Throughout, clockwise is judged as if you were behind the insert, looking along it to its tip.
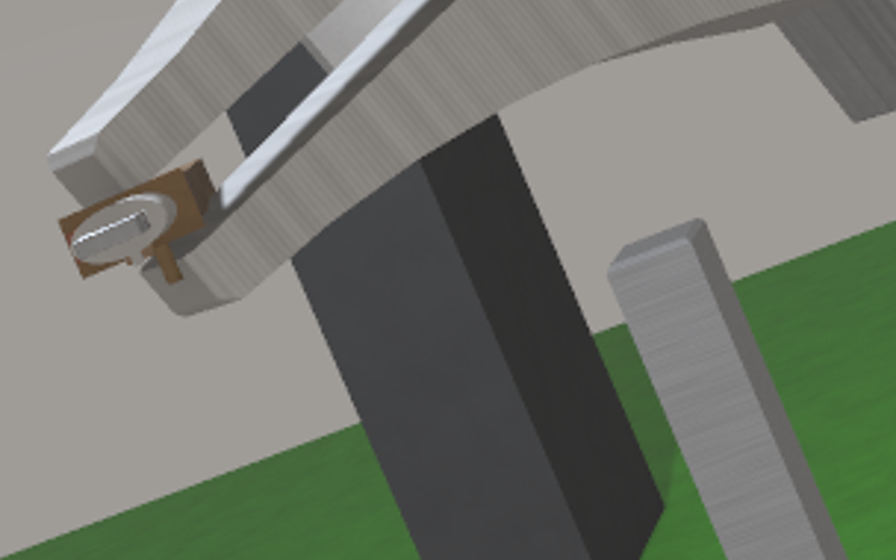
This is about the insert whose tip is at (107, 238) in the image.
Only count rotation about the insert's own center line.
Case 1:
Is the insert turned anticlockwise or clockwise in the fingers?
anticlockwise
